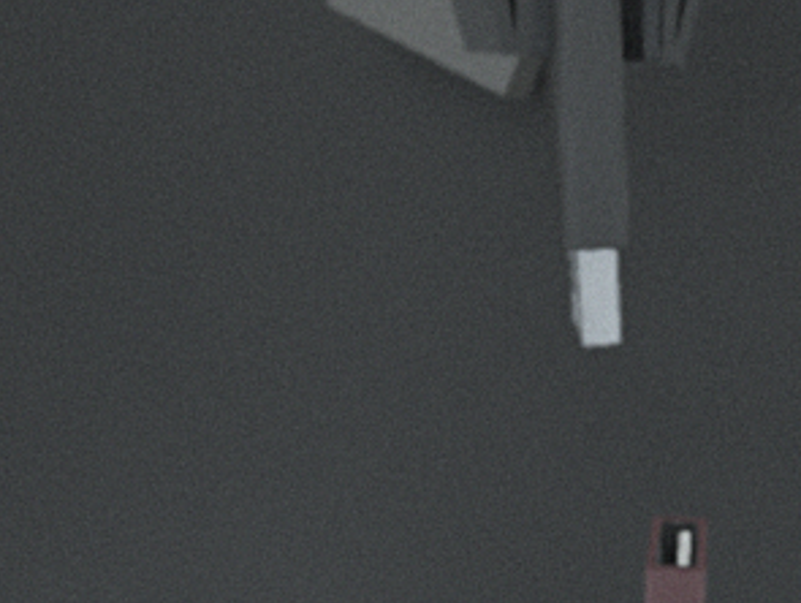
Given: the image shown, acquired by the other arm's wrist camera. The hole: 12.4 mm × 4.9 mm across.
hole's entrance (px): [678, 542]
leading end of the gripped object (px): [596, 333]
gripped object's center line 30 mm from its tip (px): [583, 85]
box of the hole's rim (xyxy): [657, 521, 696, 565]
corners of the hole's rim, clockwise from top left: [663, 521], [696, 523], [694, 565], [657, 564]
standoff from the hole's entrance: 29.7 mm
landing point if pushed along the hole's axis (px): [598, 535]
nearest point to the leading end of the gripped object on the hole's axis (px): [683, 339]
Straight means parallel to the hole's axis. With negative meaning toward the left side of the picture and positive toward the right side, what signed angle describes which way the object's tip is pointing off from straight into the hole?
+2.4°
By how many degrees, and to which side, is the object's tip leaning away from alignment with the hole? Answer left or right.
2.4 degrees, right
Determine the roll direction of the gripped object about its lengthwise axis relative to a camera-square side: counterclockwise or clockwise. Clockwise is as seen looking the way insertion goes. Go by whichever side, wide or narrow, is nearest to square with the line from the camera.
counterclockwise
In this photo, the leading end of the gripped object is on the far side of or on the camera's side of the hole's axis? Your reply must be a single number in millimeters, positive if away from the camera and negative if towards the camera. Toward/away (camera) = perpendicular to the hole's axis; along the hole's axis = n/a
2.3
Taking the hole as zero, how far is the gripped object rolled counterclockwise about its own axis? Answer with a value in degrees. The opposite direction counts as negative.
14.0
